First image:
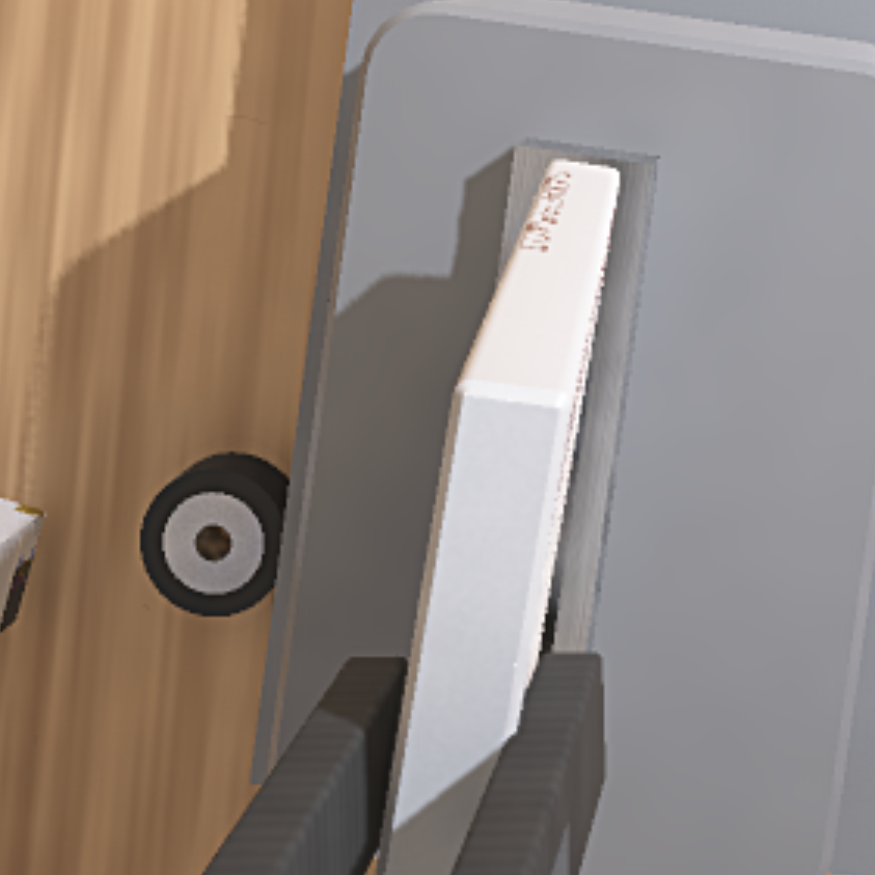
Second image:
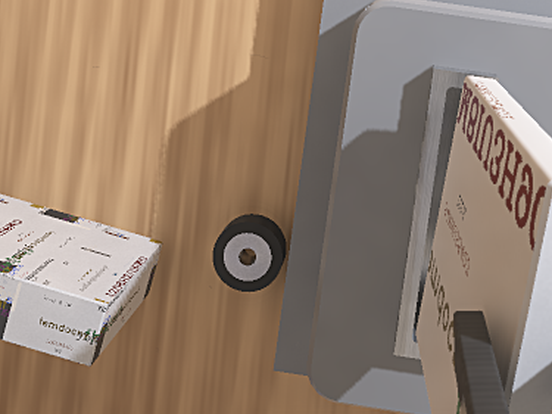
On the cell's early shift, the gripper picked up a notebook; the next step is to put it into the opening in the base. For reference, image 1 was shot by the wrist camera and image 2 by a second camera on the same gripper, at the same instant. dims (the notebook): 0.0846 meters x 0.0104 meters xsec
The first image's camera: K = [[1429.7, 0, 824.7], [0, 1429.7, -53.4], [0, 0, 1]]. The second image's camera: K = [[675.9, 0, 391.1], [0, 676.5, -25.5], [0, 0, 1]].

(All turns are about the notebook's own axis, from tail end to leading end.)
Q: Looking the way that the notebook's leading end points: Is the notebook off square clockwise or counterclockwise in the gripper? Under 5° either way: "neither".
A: clockwise
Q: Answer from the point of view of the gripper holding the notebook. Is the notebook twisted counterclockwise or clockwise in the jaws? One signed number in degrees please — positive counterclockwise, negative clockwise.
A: -11.8
